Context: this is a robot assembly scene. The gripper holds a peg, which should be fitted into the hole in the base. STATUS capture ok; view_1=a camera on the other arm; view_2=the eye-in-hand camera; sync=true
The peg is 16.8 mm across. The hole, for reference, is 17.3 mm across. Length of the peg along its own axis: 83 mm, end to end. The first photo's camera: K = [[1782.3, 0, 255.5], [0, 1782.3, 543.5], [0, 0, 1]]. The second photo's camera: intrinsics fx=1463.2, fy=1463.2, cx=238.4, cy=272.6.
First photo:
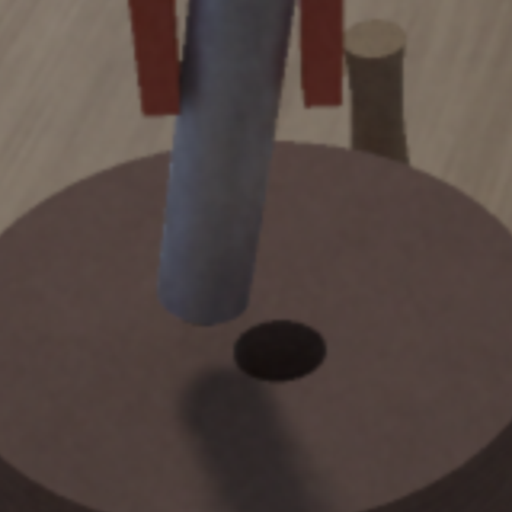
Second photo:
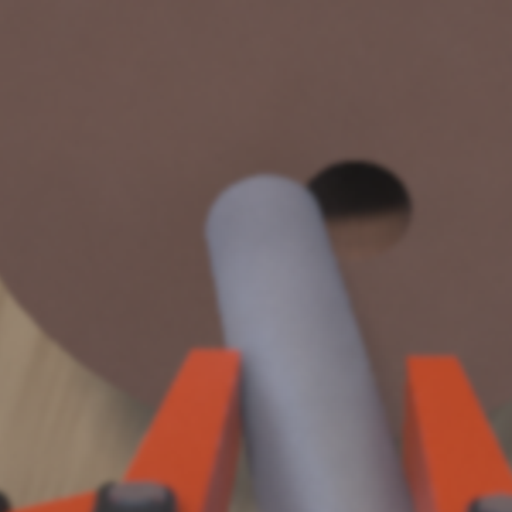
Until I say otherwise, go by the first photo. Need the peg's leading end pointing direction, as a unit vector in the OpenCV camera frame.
[-0.13, 0.69, 0.71]
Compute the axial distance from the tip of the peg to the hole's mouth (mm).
9
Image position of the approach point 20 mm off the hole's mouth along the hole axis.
x=275, y=263
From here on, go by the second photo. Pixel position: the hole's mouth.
x=355, y=210
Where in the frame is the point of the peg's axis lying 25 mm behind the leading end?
x=285, y=311
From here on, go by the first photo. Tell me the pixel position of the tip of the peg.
x=202, y=303
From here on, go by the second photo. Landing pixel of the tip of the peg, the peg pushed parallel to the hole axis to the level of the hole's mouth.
x=265, y=190
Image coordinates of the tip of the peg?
x=262, y=220
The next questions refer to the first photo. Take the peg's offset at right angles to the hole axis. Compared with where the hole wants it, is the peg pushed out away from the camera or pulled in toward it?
Pushed out
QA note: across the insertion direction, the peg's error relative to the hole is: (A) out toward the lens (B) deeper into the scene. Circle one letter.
B
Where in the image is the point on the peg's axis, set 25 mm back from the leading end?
x=217, y=188
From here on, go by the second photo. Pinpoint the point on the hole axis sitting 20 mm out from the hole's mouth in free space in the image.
x=355, y=280
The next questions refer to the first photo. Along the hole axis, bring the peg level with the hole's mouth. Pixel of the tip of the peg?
x=205, y=343
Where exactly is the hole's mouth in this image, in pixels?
x=279, y=350
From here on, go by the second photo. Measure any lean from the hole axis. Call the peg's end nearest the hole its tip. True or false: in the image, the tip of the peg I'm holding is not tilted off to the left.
False
